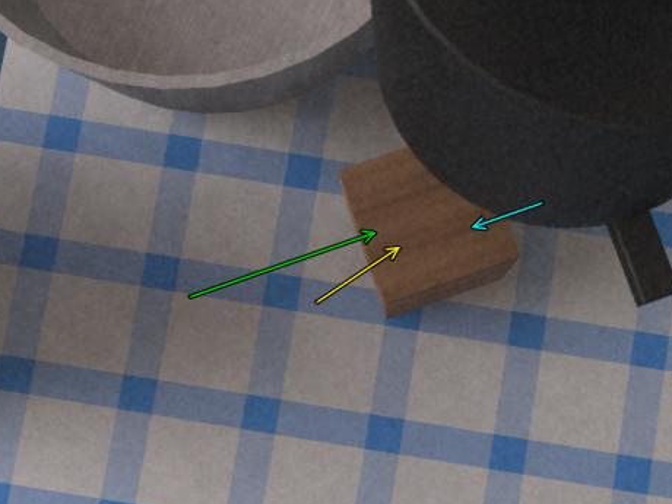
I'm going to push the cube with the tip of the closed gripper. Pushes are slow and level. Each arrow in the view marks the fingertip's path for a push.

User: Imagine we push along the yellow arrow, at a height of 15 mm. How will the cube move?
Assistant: It slides along with almost no turn.
